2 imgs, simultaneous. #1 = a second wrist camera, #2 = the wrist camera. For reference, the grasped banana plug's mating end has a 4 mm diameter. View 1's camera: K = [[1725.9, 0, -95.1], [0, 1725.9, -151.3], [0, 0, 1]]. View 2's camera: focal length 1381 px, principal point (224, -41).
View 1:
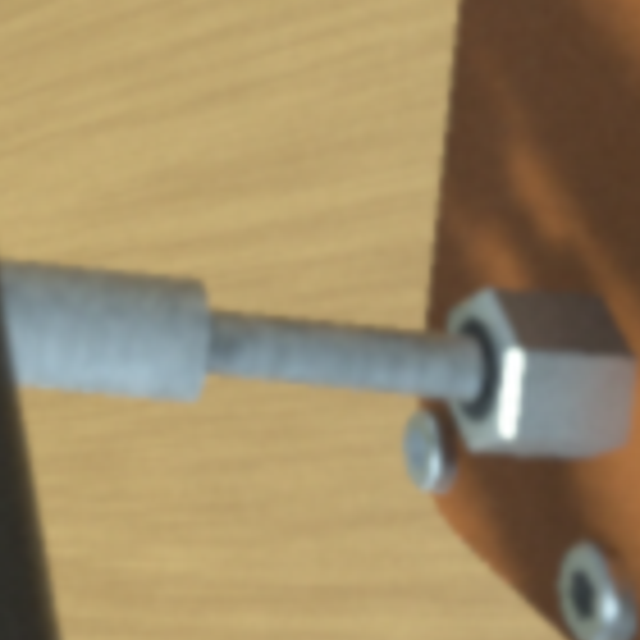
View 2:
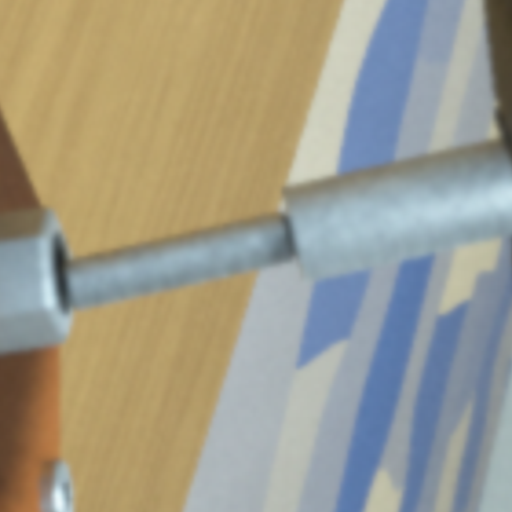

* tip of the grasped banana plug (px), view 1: (478, 369)
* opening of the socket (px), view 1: (475, 369)
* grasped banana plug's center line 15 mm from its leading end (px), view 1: (242, 345)
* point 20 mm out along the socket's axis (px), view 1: (170, 351)
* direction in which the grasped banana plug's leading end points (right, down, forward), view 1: [0.99, 0.11, 0.03]
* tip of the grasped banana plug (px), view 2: (65, 286)
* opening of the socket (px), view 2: (61, 273)
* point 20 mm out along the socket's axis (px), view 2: (316, 235)
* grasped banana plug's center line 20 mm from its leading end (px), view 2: (317, 228)
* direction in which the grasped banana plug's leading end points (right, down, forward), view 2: [-0.98, 0.22, -0.03]
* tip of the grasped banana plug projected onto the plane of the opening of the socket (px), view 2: (61, 287)
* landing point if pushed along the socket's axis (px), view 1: (483, 369)
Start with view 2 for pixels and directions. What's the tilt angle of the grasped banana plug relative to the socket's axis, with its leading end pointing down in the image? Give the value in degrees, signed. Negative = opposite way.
4
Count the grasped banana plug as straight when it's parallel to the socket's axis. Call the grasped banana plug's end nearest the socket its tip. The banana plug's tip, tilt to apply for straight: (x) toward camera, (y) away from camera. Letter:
y
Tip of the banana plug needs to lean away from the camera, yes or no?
Yes
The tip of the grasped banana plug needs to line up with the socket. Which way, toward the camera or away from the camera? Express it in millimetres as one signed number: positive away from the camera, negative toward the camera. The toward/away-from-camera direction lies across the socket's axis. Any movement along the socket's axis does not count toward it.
0.3
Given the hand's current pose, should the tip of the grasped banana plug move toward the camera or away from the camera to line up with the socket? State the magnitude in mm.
0.3 mm away
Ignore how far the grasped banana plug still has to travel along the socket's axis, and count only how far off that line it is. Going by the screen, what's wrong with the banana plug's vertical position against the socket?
It's low
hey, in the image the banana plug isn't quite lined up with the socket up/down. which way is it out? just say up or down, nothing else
down
